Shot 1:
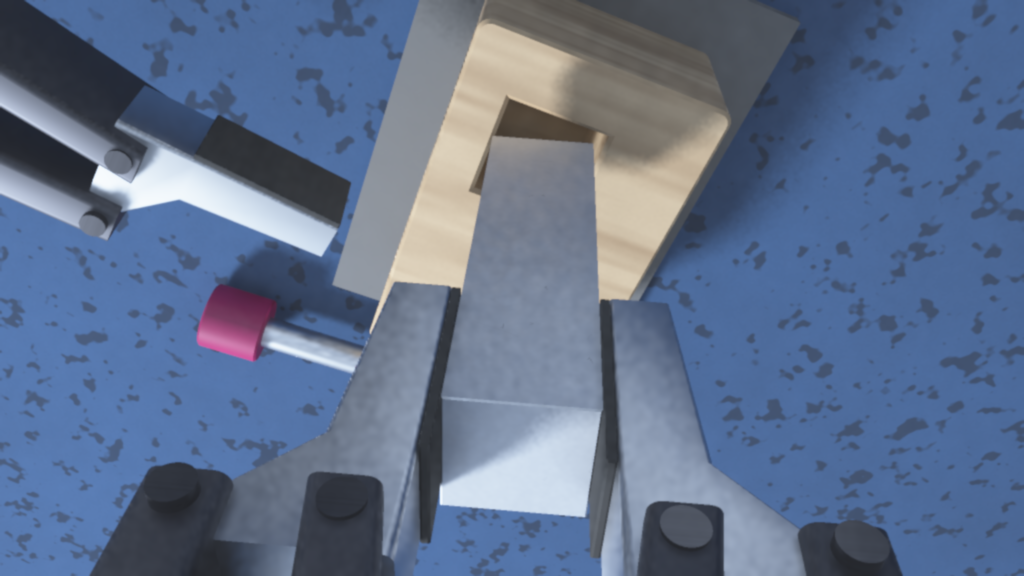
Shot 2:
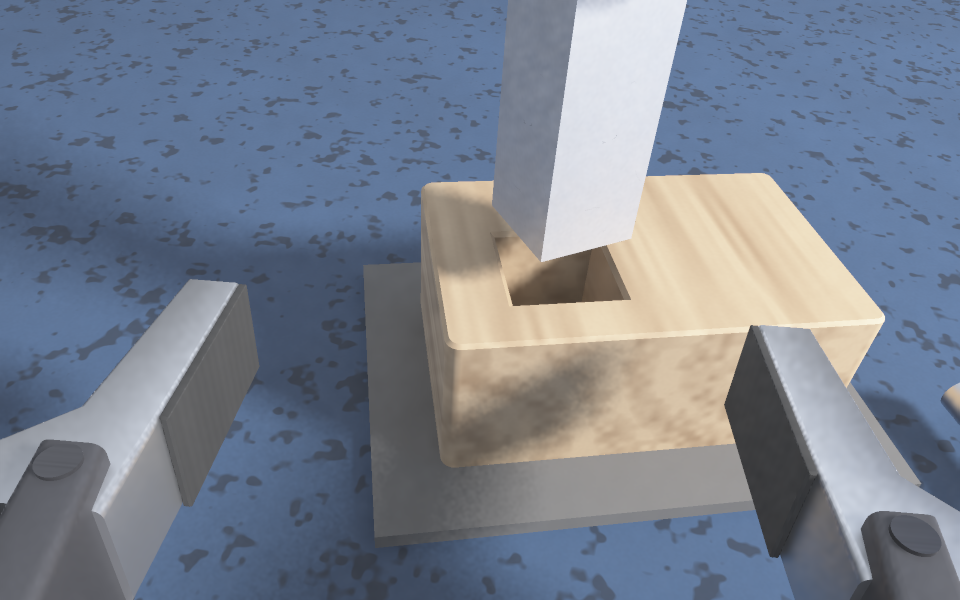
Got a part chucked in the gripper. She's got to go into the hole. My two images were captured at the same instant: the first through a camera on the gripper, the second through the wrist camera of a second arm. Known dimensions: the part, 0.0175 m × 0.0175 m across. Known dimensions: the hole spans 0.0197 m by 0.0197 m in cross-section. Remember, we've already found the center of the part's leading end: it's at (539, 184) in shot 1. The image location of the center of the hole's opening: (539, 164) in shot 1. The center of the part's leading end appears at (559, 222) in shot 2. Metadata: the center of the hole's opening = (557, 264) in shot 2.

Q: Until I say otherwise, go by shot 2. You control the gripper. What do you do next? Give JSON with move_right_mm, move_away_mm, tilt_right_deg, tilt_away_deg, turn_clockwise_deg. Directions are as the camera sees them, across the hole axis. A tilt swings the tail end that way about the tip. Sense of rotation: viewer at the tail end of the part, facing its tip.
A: {"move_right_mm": 0.7, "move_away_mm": 0.1, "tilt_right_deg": 0, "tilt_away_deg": 0, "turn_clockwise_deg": 18}
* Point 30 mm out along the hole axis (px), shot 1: (532, 249)
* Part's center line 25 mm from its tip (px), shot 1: (533, 260)
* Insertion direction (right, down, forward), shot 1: [0.07, -0.57, 0.82]
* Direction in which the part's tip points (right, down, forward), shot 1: [0.06, -0.57, 0.82]
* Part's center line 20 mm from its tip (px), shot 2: (576, 115)
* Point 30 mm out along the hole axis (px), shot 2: (581, 110)
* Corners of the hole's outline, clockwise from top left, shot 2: (494, 234), (595, 230), (625, 296), (513, 302)
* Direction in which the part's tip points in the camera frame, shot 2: [-0.06, 0.76, 0.65]
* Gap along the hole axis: 9 mm
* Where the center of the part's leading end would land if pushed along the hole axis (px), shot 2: (553, 264)
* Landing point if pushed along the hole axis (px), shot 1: (541, 161)
